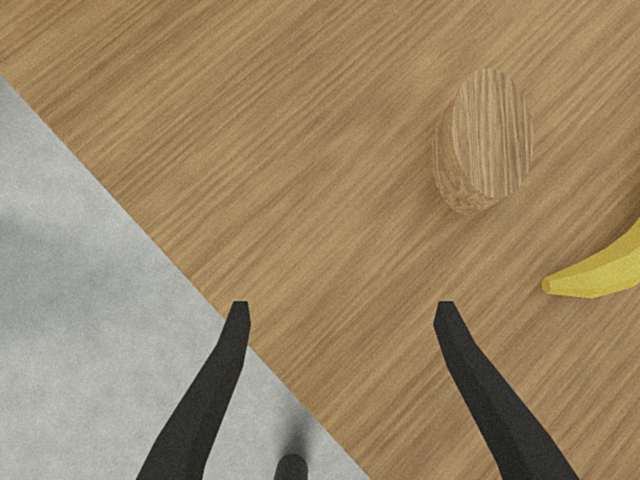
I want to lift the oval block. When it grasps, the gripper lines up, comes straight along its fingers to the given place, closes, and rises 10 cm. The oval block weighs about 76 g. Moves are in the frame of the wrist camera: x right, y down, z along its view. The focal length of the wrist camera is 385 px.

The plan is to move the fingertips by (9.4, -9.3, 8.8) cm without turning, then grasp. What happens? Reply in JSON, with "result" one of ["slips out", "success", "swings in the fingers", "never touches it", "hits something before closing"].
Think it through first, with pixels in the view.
Open fingertips: (429, 134) and (546, 135)
Their height above the table: 3.0 cm
Way in: clear.
The fingers overlap it by 2.3 cm from their tips.
Width at the pads: 4.7 cm
Once gripped, the pads press on it head-on.
Weight: about 76 g
Center of mass: (477, 145)
The pads can hold that.
Answer: {"result": "success"}
